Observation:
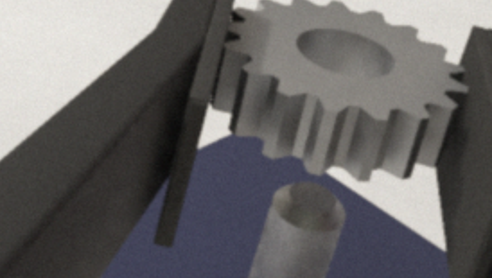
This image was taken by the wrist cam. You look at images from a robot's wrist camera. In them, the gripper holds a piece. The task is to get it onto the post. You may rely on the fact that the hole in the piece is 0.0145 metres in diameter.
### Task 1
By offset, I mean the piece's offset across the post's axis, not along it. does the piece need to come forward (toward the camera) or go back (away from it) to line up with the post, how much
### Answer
forward, 2 mm
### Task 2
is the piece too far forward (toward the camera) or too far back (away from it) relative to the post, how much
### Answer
too far back, 2 mm
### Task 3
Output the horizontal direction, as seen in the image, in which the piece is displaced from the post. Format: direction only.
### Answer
left
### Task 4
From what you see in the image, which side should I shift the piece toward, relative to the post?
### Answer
The right
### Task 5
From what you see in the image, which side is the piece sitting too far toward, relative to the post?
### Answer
The left
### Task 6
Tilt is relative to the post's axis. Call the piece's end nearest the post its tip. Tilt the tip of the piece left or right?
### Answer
Left
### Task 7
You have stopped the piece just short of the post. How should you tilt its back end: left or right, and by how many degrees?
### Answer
Right, 2°
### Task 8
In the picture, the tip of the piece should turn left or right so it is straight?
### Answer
left
